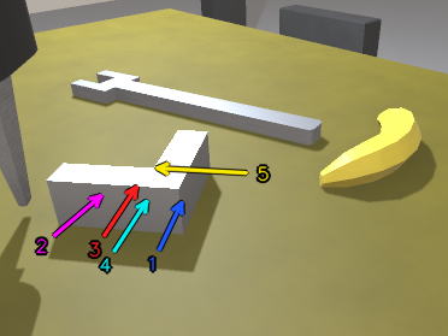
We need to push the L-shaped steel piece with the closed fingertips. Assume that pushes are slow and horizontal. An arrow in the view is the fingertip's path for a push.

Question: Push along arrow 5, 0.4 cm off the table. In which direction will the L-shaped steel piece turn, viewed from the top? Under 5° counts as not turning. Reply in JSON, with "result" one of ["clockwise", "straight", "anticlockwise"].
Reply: {"result": "anticlockwise"}

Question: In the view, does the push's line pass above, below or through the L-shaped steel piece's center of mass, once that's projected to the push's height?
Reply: Above it

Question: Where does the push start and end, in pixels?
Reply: From (246, 172) to (157, 168)
